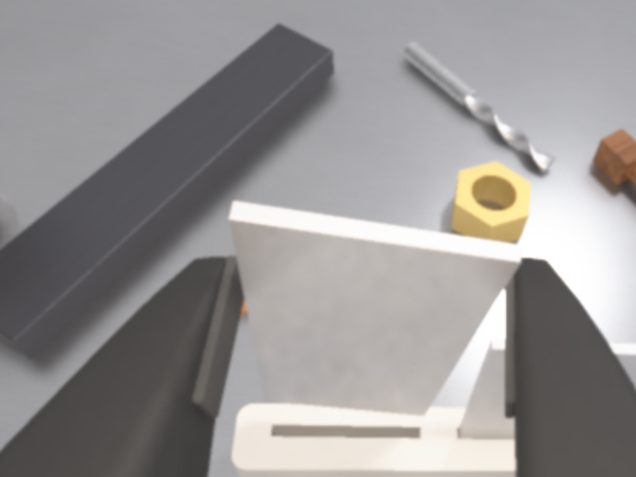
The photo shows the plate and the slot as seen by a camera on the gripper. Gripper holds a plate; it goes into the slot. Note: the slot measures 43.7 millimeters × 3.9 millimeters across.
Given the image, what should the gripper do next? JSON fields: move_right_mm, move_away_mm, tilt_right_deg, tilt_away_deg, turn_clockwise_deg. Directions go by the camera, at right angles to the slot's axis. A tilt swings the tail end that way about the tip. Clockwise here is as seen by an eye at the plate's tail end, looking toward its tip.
{"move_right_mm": 0.0, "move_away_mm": -0.3, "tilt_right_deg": -3, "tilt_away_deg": 8, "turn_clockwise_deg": -3}
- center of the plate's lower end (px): (347, 404)
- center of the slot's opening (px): (347, 431)
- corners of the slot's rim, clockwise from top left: (271, 424), (420, 426), (420, 438), (270, 436)
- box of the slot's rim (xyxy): [270, 424, 420, 438]
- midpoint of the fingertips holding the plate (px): (374, 266)
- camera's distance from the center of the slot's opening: 21.4 cm
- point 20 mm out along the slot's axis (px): (347, 405)
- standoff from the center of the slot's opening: 19.8 mm
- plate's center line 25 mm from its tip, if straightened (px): (346, 363)
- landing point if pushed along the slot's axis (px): (347, 430)
